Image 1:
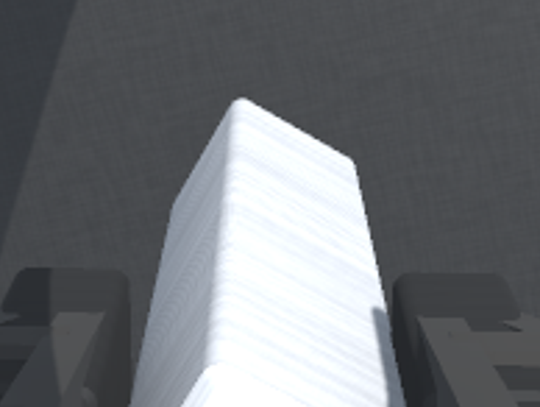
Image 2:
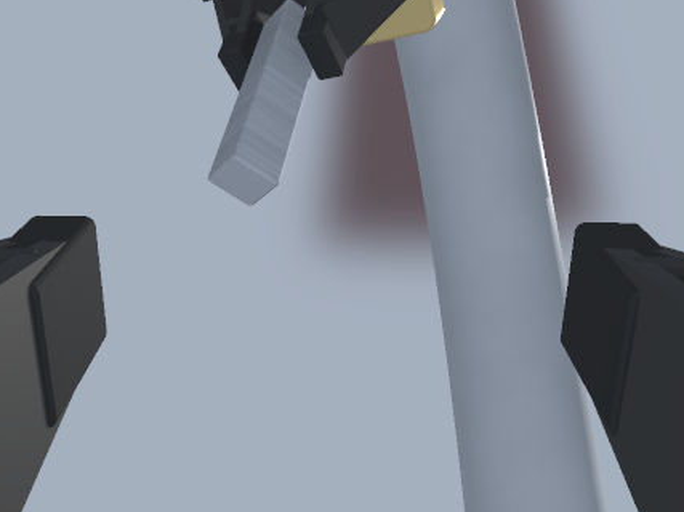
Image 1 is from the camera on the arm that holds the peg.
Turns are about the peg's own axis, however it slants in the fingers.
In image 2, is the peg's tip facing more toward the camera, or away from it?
toward

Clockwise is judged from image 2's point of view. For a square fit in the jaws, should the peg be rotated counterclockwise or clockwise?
clockwise

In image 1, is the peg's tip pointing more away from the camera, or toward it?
away

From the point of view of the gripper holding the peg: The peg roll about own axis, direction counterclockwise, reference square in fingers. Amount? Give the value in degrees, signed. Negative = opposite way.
-29
